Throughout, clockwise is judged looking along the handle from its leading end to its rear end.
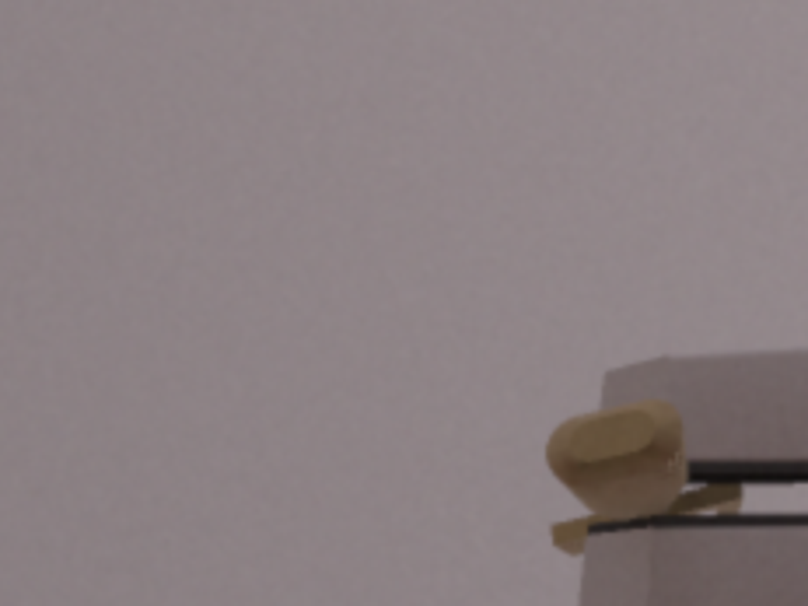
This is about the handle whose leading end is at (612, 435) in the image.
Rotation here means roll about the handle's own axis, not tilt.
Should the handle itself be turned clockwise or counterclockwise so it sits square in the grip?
Clockwise
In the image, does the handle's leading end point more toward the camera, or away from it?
Toward
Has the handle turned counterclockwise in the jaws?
Yes
